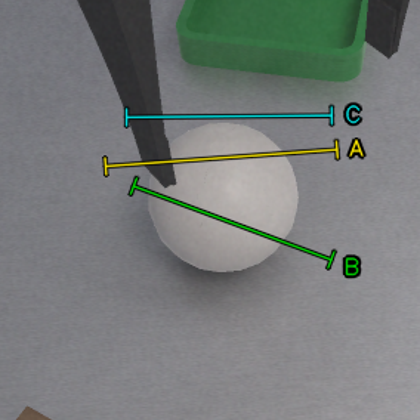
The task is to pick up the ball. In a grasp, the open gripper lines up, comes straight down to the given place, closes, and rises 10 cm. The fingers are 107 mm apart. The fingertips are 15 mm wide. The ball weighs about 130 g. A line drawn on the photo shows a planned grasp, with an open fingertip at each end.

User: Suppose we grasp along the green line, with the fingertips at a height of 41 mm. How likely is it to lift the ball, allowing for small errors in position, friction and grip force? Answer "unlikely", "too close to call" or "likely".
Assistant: likely
